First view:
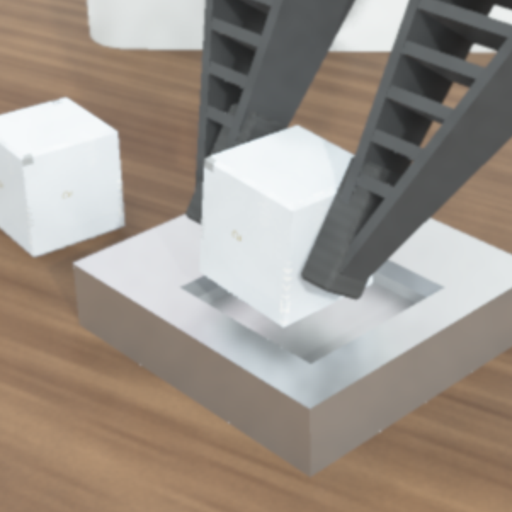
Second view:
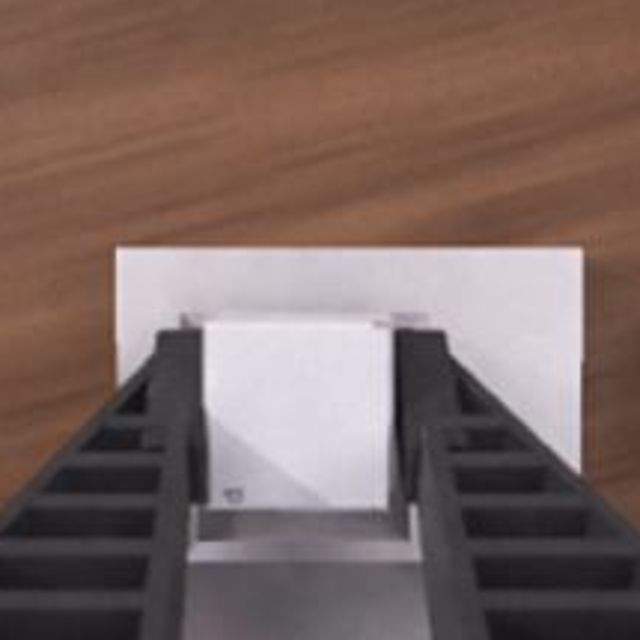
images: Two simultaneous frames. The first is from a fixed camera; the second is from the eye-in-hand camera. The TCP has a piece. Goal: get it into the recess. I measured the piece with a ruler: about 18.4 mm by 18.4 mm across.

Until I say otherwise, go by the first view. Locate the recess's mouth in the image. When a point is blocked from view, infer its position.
(312, 287)
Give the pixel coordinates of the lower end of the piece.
(285, 280)
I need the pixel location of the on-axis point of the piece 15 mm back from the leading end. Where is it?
(293, 194)
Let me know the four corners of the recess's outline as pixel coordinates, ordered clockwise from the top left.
(196, 287), (313, 230), (428, 287), (311, 353)
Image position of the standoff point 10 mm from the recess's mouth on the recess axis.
(312, 230)
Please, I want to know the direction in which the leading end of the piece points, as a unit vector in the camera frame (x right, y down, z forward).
[-0.10, 0.87, 0.48]
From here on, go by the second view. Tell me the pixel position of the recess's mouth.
(304, 436)
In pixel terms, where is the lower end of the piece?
(307, 392)
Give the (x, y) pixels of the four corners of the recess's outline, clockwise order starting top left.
(195, 328), (414, 328), (412, 544), (196, 544)
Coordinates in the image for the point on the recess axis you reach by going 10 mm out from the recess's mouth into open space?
(307, 447)
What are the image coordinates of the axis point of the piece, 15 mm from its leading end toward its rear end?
(300, 410)
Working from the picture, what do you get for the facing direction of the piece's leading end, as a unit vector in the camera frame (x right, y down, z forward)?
[0.08, -0.09, 0.99]
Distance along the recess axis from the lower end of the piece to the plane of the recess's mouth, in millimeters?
3.4 mm
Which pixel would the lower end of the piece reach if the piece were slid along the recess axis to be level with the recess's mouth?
(306, 390)
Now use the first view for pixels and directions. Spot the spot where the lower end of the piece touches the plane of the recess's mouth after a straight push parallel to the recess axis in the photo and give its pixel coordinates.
(286, 300)
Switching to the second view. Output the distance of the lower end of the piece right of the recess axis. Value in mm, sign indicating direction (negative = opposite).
0.2
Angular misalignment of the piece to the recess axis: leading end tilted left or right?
right
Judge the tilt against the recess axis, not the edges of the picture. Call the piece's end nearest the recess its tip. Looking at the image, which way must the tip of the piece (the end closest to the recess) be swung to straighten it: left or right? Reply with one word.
left
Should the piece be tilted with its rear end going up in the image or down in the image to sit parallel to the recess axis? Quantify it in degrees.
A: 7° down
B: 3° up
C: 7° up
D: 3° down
B
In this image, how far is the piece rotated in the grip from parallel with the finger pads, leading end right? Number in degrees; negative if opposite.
4
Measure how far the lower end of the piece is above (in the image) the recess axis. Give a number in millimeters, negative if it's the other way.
5.4
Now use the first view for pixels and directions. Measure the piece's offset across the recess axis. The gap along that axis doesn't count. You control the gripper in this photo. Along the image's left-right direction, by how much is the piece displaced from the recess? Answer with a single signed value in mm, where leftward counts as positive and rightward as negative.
+4.1 mm
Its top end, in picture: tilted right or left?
right
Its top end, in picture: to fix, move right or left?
left
